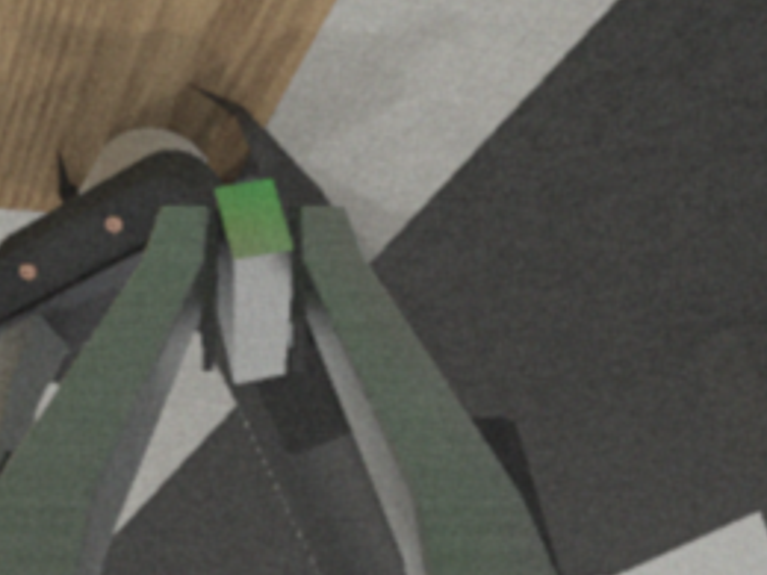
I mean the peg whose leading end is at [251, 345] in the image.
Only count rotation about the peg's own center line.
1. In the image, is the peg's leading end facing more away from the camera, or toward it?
Away
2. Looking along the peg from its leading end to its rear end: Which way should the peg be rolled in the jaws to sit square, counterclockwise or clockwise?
Counterclockwise
